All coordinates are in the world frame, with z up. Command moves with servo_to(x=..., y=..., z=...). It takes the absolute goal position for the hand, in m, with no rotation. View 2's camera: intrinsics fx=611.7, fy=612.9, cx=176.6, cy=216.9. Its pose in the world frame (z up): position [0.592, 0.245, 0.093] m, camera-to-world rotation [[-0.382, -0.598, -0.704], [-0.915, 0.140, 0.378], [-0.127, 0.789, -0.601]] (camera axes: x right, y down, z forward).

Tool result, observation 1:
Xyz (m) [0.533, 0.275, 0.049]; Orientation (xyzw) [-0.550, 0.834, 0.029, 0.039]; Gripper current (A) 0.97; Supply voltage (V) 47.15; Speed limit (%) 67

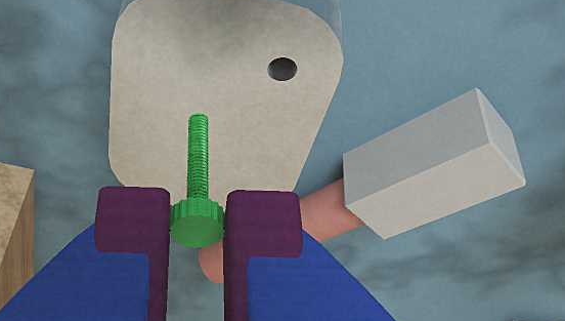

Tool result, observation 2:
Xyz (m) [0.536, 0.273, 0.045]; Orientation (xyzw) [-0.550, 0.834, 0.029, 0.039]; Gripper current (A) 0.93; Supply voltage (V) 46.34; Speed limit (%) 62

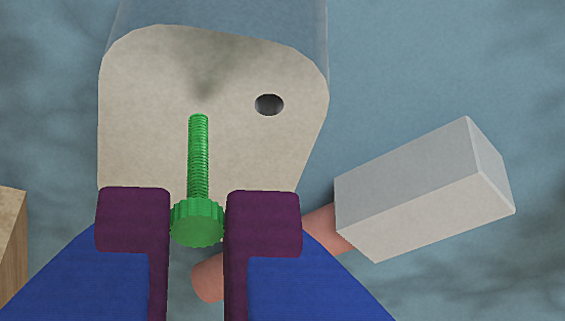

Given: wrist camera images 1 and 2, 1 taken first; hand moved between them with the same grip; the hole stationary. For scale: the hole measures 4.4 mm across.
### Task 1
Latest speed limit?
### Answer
62%
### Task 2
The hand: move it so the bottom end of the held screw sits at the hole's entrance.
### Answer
servo_to(x=0.533, y=0.263, z=0.042)
